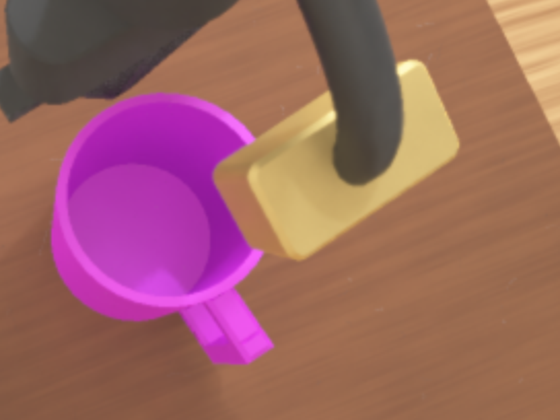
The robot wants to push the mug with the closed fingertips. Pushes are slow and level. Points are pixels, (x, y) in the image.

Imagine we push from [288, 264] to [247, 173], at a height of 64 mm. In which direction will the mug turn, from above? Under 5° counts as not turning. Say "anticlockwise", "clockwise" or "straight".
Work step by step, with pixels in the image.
In the image, it goes mostly up.
The center of mass is at [152, 235]. Projected to the push's height, it's at [166, 221].
The push's line passes right of the center of mass.
Pushing up, right of the center of mass, turns it counterclockwise.
Answer: anticlockwise
